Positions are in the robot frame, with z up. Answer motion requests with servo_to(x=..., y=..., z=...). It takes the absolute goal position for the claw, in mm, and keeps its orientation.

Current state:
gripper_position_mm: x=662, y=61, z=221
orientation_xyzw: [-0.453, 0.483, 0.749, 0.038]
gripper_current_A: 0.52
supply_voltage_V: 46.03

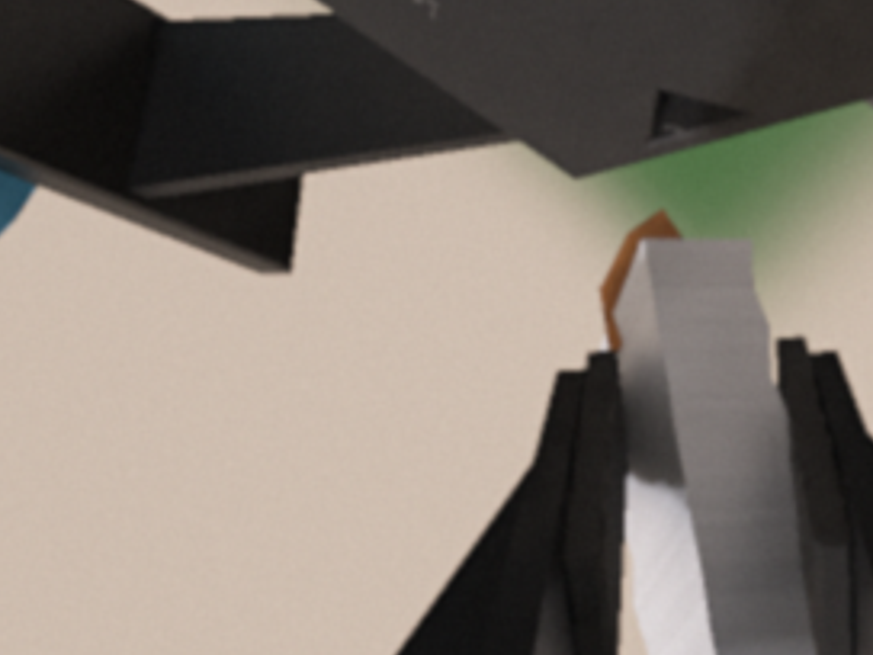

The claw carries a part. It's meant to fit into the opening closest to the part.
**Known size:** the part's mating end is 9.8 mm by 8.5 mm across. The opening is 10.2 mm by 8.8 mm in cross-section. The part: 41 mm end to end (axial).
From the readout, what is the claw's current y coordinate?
61
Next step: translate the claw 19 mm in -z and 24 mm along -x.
servo_to(x=638, y=61, z=202)
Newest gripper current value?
0.52 A
